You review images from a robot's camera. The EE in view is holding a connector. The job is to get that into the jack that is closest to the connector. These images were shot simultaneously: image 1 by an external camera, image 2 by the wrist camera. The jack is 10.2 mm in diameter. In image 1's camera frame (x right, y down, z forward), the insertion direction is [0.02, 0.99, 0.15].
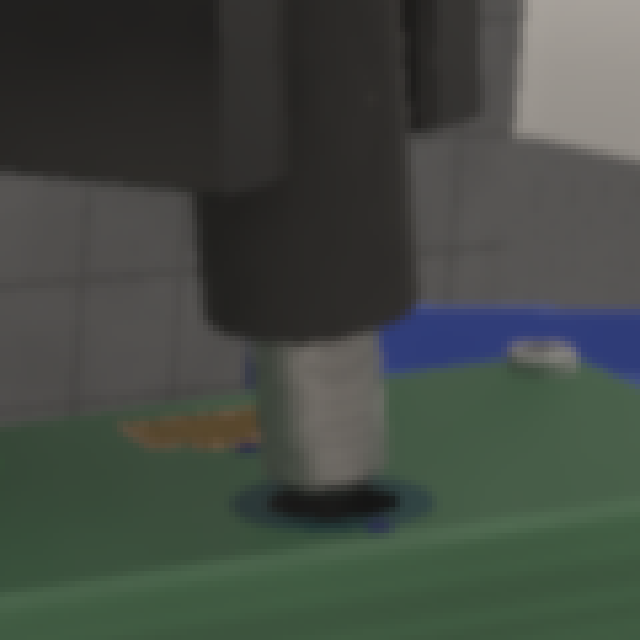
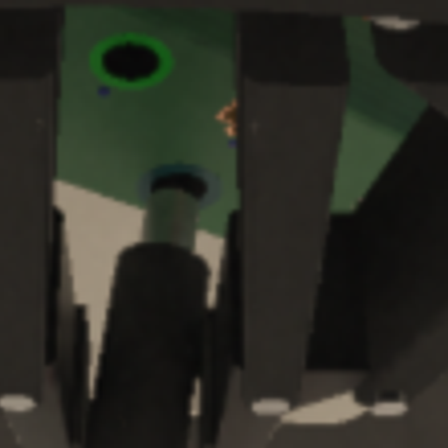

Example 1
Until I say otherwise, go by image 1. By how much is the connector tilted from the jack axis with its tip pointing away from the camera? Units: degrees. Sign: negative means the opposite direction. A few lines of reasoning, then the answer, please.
If it were straight, the connector would be seen about 74° from end-on
It's seen about 67° from end-on
Its tail end leans 74 - 67 = 7° towards the camera, so its tip points away from the camera
Answer: 7
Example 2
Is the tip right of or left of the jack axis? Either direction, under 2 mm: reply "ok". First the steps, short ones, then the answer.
Tip at (326, 479), jack at (333, 502)
Gap along the axis ≈ 2.0 mm
Pushed straight in, it lands at (326, 505)
Its miss has a component of 6.4 px left
Scale that way ≈ 13.3 px/mm
Offset = 6.4 / 13.3 = 0.5 mm
Answer: ok
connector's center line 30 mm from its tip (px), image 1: (294, 97)
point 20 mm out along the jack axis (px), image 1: (329, 242)
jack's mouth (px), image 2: (179, 188)
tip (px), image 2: (174, 198)
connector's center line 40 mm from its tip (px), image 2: (140, 410)
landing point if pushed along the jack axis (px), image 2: (174, 188)
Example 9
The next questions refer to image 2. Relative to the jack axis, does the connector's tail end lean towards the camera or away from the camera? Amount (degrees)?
0 degrees
